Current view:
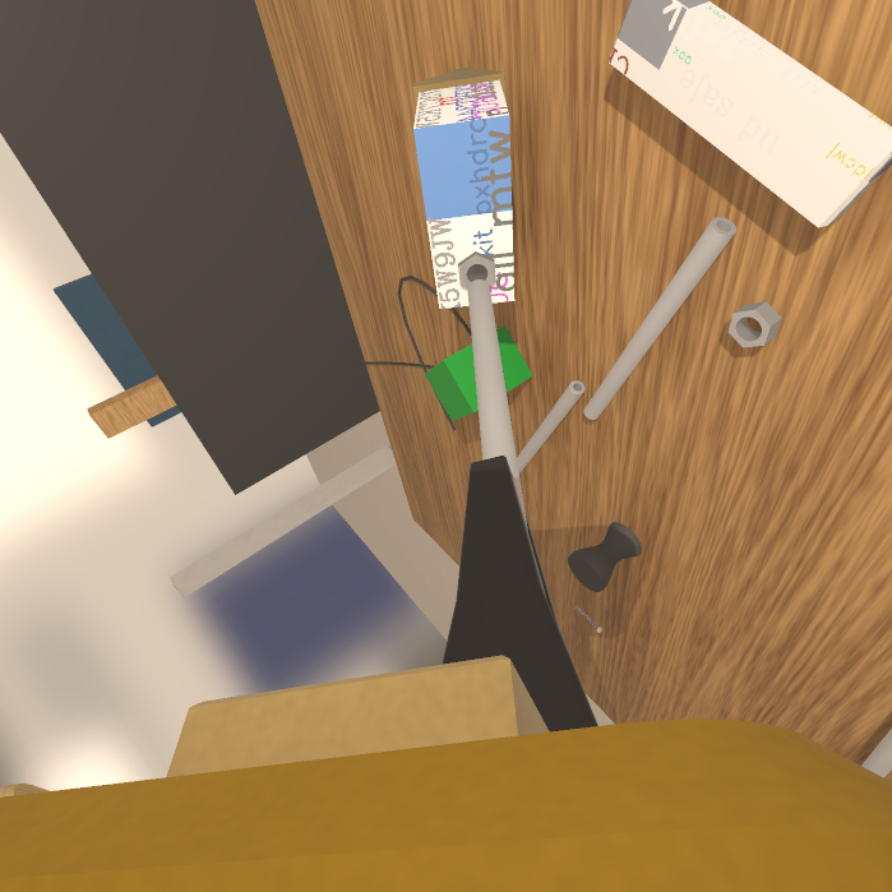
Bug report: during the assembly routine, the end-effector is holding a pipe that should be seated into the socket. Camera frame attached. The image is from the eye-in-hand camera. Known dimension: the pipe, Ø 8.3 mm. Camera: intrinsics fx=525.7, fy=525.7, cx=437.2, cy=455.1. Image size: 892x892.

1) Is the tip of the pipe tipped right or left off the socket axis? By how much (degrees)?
1° left
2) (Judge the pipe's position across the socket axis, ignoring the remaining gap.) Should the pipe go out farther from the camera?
Yes
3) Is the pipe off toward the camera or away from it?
toward
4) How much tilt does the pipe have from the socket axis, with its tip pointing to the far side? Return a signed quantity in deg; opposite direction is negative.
3
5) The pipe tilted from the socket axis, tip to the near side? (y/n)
no
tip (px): [478, 290]
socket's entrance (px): [477, 274]
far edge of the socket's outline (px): [478, 283]
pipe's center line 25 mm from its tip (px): [483, 324]
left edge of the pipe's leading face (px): [467, 291]
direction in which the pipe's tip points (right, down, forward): [0.00, -0.69, 0.73]
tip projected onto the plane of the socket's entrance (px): [476, 257]
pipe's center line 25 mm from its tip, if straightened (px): [481, 328]
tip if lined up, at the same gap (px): [479, 307]
